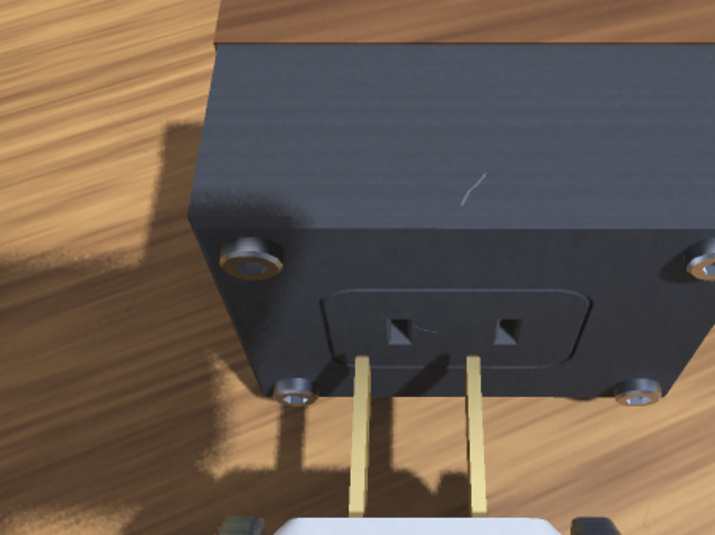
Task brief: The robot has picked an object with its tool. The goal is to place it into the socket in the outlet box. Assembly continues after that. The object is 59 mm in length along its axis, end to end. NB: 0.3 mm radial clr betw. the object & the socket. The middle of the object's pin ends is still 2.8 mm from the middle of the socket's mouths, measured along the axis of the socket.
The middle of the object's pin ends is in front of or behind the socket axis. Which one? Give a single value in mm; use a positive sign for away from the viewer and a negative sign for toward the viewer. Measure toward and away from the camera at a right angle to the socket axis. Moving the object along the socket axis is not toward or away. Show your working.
Tip at (417, 363), socket at (453, 332)
Gap along the axis ≈ 2.8 mm
Pushed straight in, it lands at (417, 340)
Its miss has a component of 7.8 px away from the viewer
Scale that way ≈ 3.17 px/mm
Offset = 7.8 / 3.17 = 2.5 mm
Answer: 2.5

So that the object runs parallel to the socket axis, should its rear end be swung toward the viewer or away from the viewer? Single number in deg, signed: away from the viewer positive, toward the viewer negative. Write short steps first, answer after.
If it were straight, the object would be seen about 71° from end-on
It's seen about 70° from end-on
Its rear end leans 71 - 70 = 1° toward the viewer, so its tip points away from the viewer
Answer: 1

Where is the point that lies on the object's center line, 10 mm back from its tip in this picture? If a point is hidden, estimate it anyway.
(417, 452)

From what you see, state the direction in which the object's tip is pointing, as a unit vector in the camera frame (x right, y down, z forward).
[0.00, -0.78, 0.62]

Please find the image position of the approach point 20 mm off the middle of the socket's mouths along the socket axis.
(458, 520)

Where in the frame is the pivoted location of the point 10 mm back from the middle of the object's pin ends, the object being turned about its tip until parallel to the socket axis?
(417, 453)

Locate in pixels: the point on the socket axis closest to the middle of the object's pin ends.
(454, 355)
